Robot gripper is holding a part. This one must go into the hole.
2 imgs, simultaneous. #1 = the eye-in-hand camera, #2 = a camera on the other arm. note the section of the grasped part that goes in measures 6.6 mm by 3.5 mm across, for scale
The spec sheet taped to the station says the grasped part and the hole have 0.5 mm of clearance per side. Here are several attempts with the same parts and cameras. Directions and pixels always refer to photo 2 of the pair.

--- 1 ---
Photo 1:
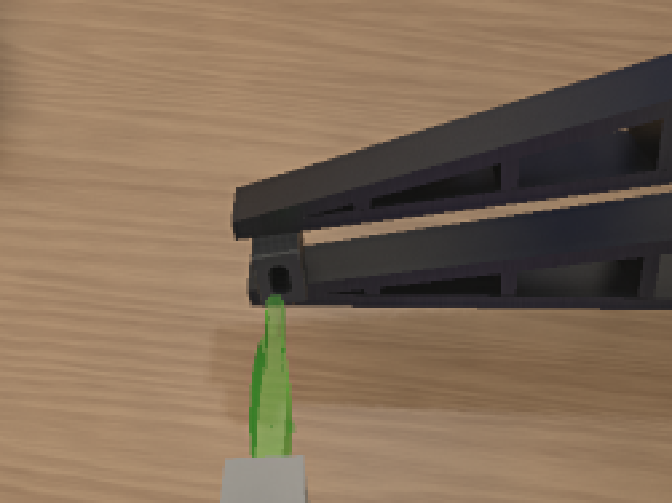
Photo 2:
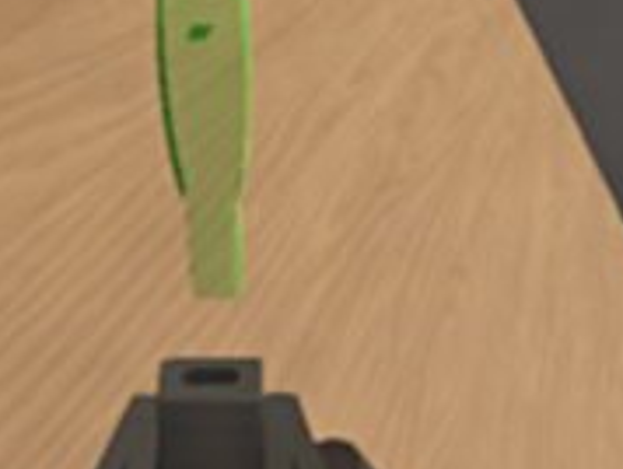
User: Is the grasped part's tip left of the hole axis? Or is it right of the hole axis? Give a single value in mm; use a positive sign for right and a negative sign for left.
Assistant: +1.3

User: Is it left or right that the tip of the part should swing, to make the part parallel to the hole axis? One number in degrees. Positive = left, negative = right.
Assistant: +1

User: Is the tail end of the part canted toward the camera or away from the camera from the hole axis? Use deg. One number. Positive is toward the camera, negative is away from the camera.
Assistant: -2
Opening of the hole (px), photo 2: (210, 376)

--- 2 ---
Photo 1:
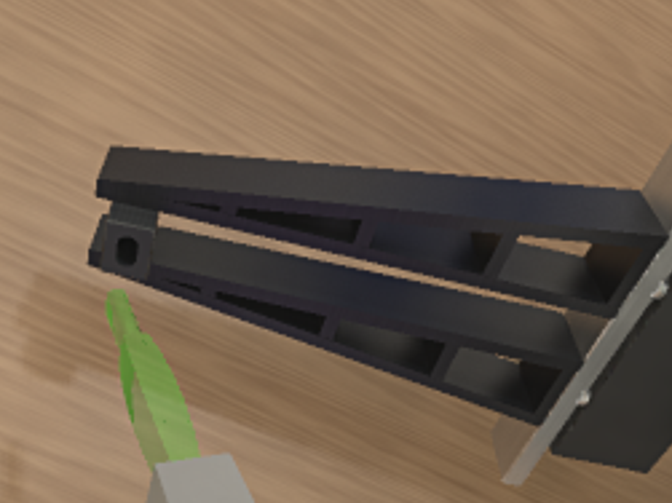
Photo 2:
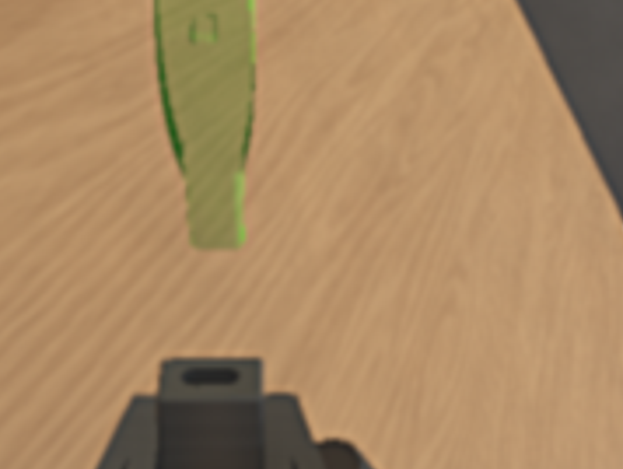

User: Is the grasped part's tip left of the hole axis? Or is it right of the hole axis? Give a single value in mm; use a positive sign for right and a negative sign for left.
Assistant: +1.3

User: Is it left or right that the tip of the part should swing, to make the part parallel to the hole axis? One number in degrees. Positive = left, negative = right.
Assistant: +1

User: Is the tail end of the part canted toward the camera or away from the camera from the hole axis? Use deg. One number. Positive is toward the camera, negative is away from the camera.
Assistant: +22
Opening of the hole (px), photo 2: (210, 376)

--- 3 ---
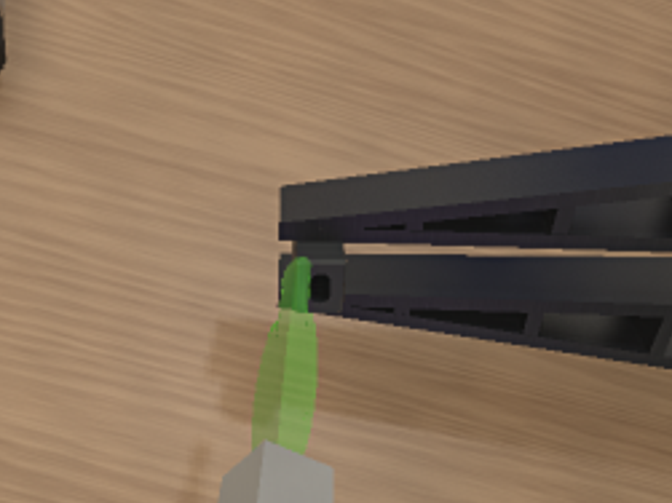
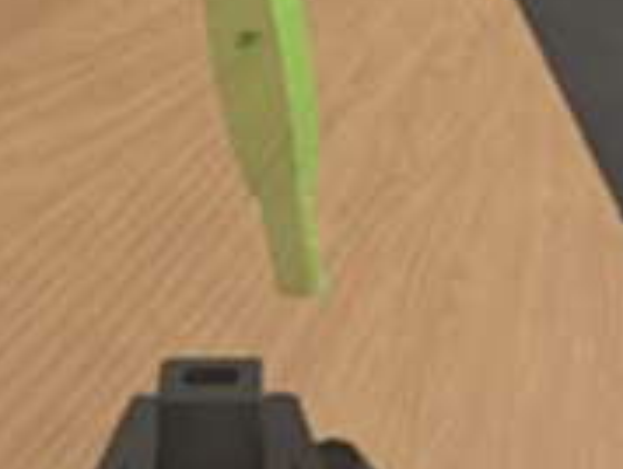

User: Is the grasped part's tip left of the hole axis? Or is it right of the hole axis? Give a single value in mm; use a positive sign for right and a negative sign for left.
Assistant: +11.6

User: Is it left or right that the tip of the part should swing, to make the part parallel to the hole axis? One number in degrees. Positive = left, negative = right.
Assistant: +9

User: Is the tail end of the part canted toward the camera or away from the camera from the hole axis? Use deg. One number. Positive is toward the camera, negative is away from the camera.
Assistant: -6
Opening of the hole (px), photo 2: (210, 376)

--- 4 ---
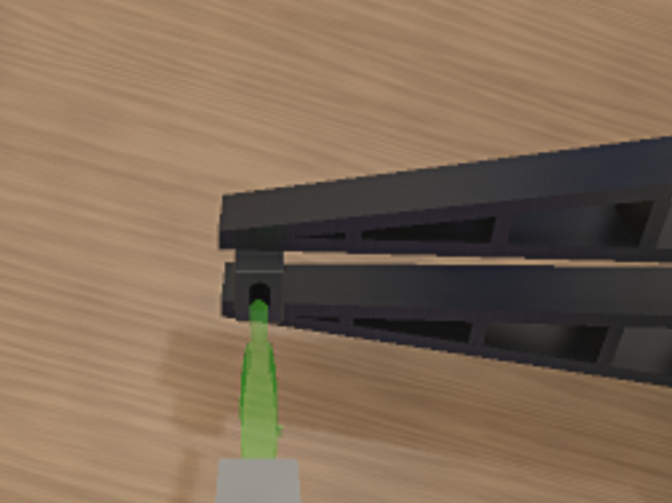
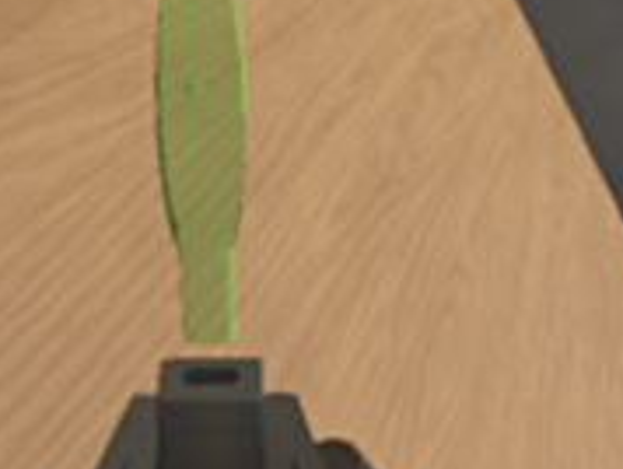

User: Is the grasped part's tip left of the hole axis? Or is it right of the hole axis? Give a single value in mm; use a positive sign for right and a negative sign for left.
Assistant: 0.0

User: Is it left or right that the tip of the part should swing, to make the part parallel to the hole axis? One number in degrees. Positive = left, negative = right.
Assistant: 0

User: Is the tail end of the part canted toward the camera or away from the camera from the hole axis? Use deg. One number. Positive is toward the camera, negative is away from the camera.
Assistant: 0
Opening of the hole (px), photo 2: (210, 376)

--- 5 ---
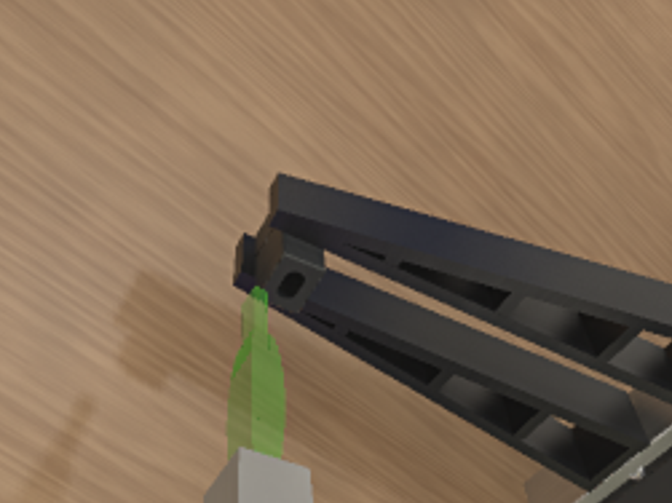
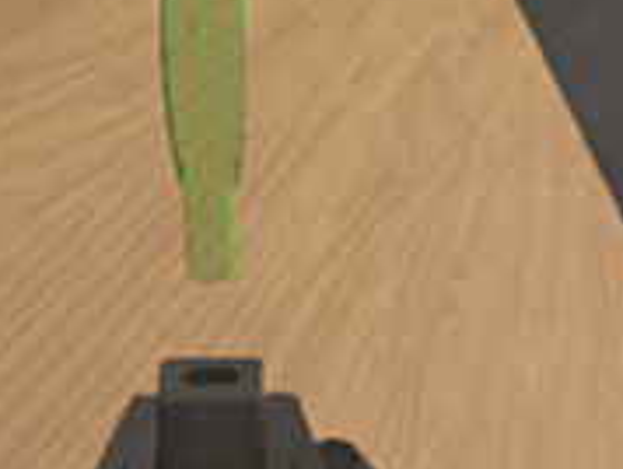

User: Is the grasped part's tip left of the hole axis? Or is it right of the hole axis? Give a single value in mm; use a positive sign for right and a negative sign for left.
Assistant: +0.7

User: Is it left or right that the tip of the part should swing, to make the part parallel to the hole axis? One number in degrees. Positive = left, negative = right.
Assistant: 0

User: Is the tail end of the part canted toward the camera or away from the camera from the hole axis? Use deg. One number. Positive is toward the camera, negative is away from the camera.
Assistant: 0
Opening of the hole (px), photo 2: (210, 376)

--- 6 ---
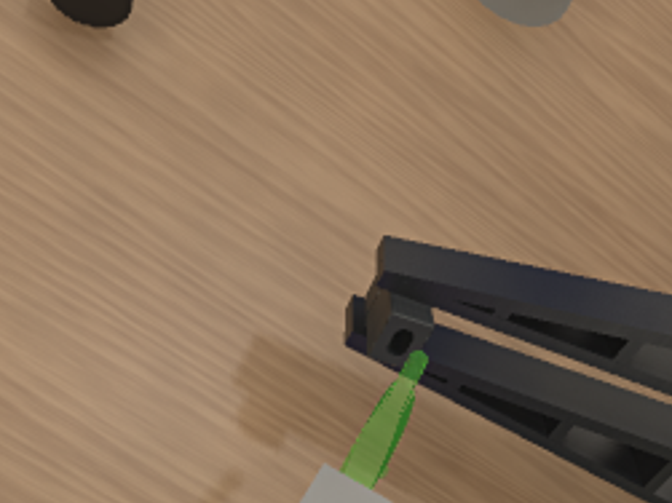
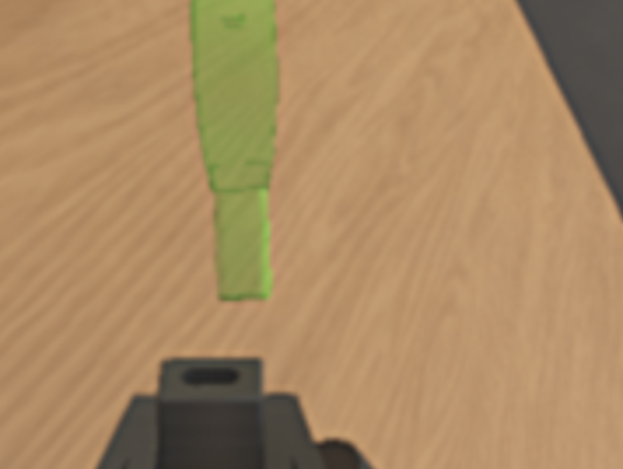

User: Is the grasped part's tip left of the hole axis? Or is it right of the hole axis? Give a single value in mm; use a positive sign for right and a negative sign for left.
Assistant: +4.4

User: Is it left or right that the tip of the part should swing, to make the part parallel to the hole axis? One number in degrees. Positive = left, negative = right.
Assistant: +1

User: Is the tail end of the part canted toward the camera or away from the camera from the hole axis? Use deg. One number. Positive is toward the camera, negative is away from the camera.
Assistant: -20
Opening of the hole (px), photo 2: (210, 376)
